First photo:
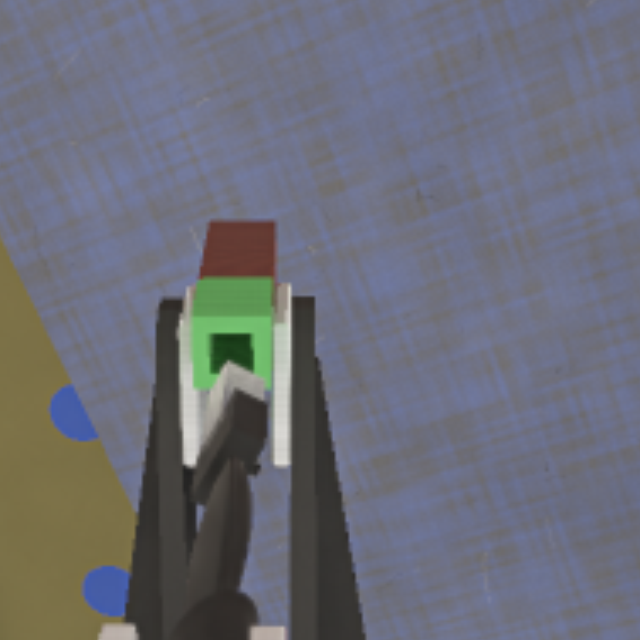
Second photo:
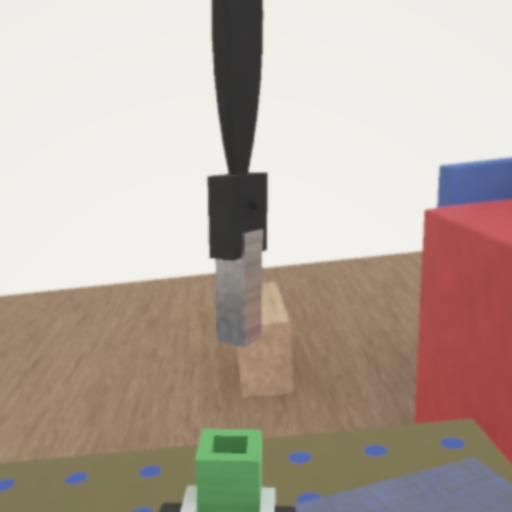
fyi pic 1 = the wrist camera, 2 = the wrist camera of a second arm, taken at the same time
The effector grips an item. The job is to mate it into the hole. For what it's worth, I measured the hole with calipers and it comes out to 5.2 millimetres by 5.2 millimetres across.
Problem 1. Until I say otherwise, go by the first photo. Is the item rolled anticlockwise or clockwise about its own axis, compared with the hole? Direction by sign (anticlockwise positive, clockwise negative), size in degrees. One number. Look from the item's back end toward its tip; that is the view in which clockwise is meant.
-28.3
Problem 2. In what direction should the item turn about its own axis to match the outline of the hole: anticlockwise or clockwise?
anticlockwise
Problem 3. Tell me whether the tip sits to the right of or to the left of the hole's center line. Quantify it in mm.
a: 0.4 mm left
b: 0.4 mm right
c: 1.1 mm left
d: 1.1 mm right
d
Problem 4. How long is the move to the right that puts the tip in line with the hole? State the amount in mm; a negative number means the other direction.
-1.1
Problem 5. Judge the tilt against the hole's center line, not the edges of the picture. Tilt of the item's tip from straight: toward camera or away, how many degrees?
Away, 2.6°
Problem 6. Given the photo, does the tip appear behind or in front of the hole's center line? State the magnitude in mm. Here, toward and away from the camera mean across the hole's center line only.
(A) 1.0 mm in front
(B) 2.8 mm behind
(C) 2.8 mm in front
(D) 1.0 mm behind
C
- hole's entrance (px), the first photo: x=231, y=353
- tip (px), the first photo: x=236, y=386
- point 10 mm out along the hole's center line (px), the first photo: x=226, y=388
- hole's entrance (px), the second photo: x=229, y=444
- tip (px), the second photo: x=239, y=340
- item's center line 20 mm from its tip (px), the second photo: x=238, y=185
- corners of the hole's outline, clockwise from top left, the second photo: x=214, y=435, x=248, y=436, x=246, y=453, x=210, y=452
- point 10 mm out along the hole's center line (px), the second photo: x=228, y=382
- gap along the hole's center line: 15.3 mm
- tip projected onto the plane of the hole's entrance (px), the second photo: x=240, y=435
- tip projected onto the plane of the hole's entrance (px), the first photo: x=242, y=332
